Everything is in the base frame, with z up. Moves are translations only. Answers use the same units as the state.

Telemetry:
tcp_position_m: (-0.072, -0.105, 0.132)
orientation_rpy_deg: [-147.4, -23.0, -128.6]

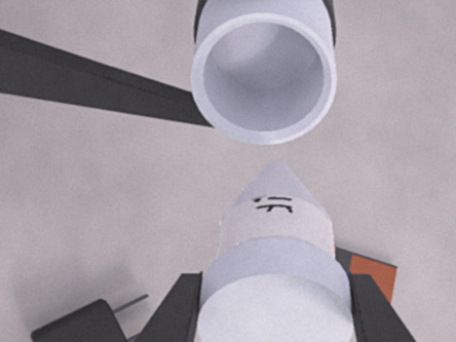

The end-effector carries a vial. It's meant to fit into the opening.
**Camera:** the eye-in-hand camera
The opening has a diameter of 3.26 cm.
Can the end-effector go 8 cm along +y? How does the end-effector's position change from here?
(0.000, 0.080, 0.000)
